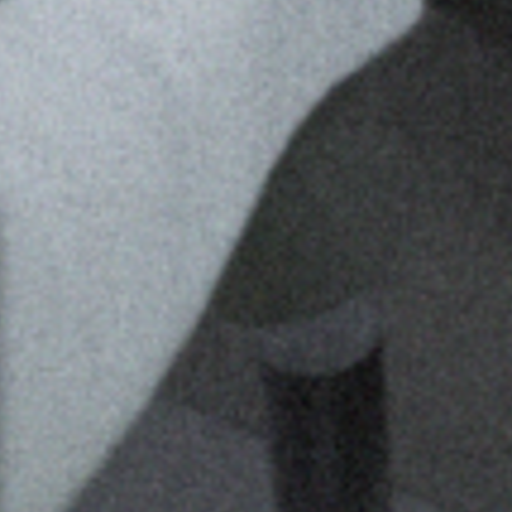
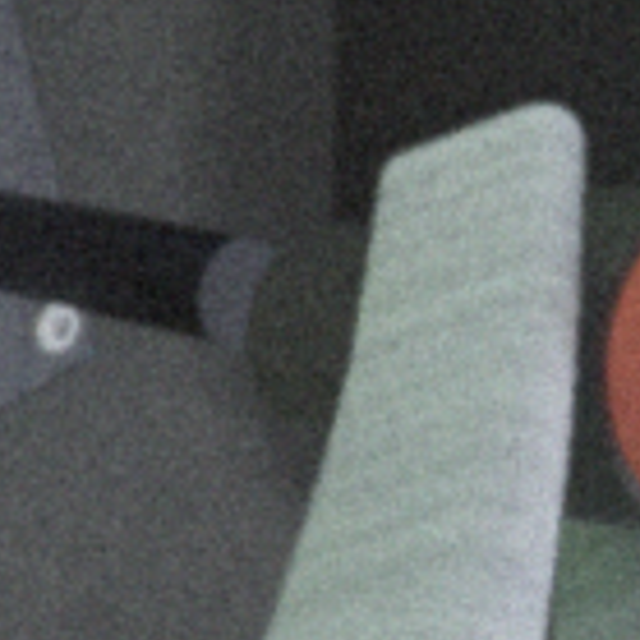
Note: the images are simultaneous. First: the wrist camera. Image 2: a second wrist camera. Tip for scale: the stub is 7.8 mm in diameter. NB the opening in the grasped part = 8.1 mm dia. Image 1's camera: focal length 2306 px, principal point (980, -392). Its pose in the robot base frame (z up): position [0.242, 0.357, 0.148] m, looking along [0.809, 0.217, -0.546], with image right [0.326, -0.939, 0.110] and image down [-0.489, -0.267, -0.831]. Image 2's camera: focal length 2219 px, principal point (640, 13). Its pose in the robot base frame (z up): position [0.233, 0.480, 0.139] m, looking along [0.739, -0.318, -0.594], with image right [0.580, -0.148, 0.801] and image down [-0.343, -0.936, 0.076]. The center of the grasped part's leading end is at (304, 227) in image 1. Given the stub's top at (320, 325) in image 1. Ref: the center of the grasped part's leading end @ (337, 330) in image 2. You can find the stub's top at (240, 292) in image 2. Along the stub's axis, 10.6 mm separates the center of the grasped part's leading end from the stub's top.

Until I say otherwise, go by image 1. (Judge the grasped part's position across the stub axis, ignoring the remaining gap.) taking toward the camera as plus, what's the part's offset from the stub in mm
+1 mm
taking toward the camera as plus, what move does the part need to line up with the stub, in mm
-1 mm
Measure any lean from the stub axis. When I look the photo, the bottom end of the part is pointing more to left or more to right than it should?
right
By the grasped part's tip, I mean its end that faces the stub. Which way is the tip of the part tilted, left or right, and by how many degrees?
Right, 14 degrees
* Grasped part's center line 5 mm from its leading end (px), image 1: (278, 174)
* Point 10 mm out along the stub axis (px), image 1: (312, 216)
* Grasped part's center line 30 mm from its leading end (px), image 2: (632, 355)
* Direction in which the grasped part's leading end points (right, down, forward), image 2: [-0.66, 0.06, 0.75]
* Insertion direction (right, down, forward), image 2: [-0.80, -0.08, 0.59]
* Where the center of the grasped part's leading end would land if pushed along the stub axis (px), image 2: (227, 305)
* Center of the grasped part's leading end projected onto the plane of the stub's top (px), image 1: (313, 344)
